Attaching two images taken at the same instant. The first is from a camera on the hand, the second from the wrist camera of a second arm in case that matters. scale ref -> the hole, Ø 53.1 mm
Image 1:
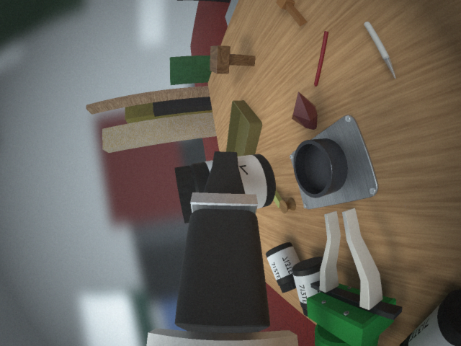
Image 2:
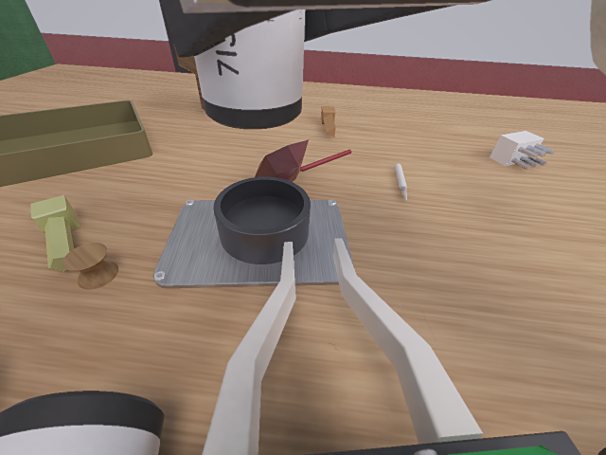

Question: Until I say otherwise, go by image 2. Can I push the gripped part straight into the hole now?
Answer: Yes. It's lined up and straight, so slide it straight in.
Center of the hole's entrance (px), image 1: (310, 169)
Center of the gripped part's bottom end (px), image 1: (263, 179)
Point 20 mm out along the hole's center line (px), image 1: (295, 172)
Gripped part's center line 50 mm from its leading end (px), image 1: (208, 190)
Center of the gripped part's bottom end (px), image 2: (254, 112)
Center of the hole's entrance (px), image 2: (262, 201)
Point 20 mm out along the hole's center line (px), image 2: (260, 174)
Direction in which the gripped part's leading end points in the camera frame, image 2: [-0.04, 0.75, 0.66]
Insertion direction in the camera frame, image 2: [-0.04, 0.75, 0.66]
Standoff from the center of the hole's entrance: 56.7 mm
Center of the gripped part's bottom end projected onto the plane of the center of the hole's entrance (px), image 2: (261, 202)
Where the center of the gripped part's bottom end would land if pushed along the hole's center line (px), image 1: (310, 170)
